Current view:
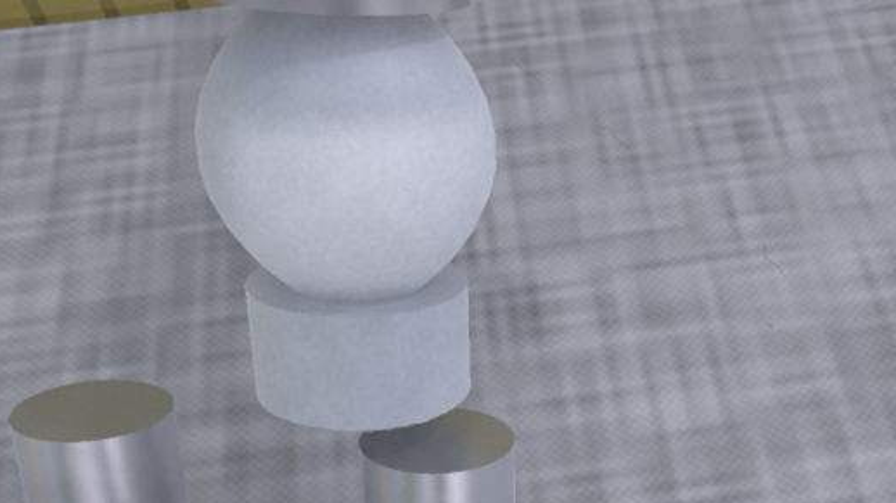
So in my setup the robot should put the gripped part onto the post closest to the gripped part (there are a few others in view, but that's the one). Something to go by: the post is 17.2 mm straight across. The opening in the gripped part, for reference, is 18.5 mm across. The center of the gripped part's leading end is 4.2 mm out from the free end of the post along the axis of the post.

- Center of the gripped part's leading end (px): (365, 388)
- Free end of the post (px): (437, 438)
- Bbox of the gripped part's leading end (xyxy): [256, 350, 469, 432]
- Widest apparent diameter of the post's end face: 156 px
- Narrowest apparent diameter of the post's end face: 66 px
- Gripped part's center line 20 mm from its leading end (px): (354, 213)
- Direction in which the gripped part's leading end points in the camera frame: [-0.06, 0.89, 0.45]
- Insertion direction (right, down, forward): [-0.06, 0.89, 0.45]
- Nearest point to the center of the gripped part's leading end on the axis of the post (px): (436, 404)
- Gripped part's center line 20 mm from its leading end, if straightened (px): (354, 213)
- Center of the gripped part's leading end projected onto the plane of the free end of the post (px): (367, 422)
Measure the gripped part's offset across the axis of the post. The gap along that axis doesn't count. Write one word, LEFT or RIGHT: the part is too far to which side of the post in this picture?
LEFT
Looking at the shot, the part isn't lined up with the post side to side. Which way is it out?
Left
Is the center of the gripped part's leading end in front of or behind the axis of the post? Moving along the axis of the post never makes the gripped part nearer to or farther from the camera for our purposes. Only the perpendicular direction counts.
Behind
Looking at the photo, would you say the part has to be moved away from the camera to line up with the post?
No
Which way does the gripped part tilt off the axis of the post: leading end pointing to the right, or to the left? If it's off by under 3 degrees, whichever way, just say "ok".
ok
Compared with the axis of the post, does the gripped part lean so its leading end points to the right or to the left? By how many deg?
0 degrees
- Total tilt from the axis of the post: 0 degrees
